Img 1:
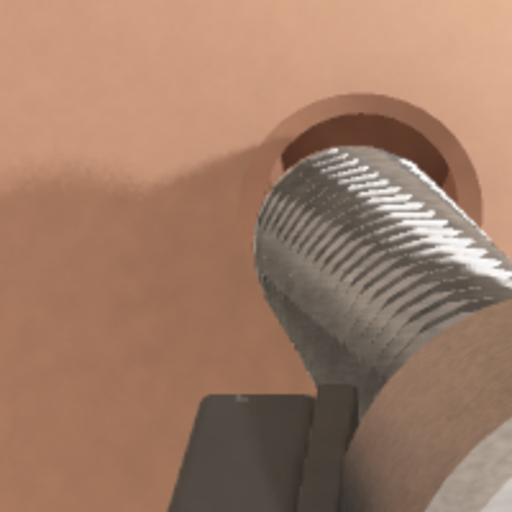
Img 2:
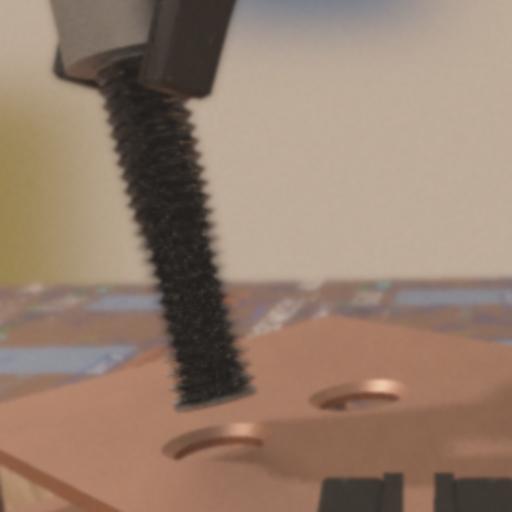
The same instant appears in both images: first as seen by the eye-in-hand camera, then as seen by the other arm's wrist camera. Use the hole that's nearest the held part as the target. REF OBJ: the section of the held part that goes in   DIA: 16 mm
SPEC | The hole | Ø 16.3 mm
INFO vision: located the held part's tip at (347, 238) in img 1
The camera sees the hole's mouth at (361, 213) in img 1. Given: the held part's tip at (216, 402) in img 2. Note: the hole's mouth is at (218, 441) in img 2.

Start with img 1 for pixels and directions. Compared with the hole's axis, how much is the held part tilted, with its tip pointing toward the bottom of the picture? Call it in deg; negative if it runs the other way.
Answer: -1

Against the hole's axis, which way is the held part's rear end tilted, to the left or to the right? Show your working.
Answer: Tip at (347, 238)
30 mm back along its center line: (428, 342)
If it were straight, that would be at (336, 343)
The difference has a component of 92.3 px to the right
At about 15.03 px/mm, that's 92.3 / 15.03 = 6.1 mm
Its rear end leans asin(6.1 / 30) = 12° that way, so its tip points to the left
Answer: Right

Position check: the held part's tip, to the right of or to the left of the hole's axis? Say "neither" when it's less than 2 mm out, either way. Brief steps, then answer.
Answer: Tip at (347, 238), hole at (361, 213)
Gap along the axis ≈ 7.5 mm
Pushed straight in, it lands at (350, 217)
Its miss has a component of 11.0 px to the left
Scale that way ≈ 12.06 px/mm
Offset = 11.0 / 12.06 = 0.9 mm
Answer: neither

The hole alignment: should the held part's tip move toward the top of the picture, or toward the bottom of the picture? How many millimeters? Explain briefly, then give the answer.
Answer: Tip at (347, 238), hole at (361, 213)
Gap along the axis ≈ 7.5 mm
Pushed straight in, it lands at (350, 217)
Its miss has a component of 4.2 px toward the bottom of the picture
Scale that way ≈ 11.73 px/mm
Offset = 4.2 / 11.73 = 0.4 mm
Answer: 0.4 mm up

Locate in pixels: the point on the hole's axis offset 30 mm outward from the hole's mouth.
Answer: (352, 308)

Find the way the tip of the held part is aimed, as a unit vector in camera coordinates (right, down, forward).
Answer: [-0.29, -0.14, 0.95]

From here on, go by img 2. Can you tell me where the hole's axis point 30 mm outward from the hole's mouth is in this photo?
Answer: (195, 279)

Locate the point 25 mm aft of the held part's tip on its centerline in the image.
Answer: (184, 266)

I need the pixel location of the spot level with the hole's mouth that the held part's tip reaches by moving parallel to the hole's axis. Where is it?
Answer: (222, 441)
